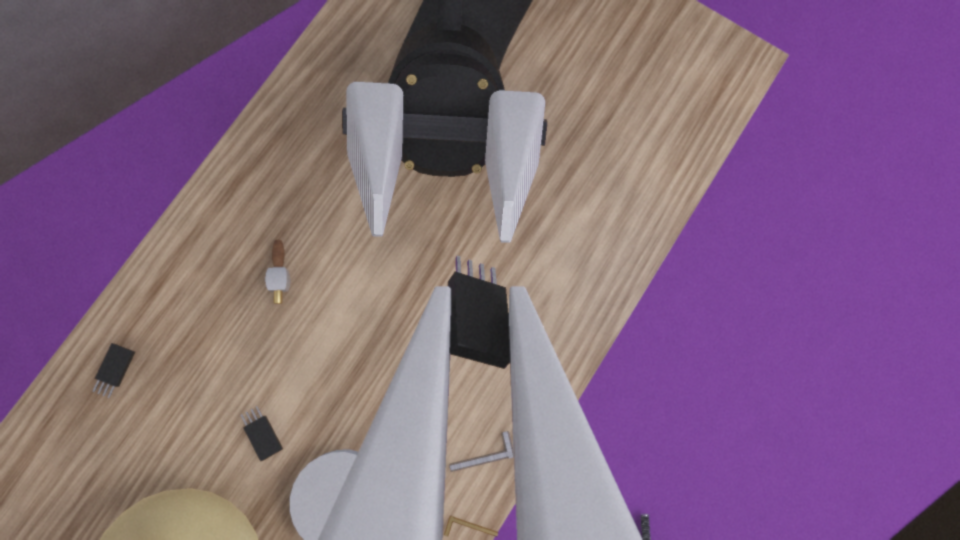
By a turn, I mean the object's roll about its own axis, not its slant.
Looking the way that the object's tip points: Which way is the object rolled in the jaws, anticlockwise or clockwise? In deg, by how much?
clockwise, 26.9 deg

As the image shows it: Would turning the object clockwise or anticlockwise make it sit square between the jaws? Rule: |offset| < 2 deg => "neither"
anticlockwise
